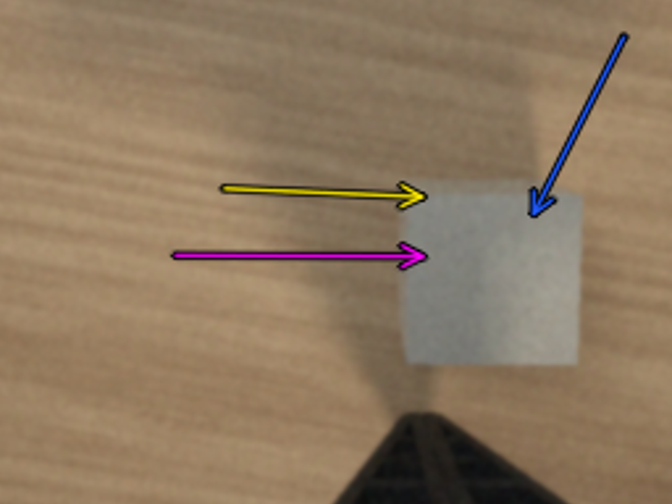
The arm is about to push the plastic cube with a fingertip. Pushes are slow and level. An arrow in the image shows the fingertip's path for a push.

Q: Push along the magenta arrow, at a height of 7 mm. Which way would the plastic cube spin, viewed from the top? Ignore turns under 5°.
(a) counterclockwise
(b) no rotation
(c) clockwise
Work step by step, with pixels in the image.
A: The push goes from [175, 255] to [422, 256].
In the image, it goes mostly right.
The center of mass is at [480, 264]. Projected to the push's height, it's at [475, 257].
The push's line passes through the center of mass.
Pushing right, through the center of mass, slides it with almost no turn.
Answer: b
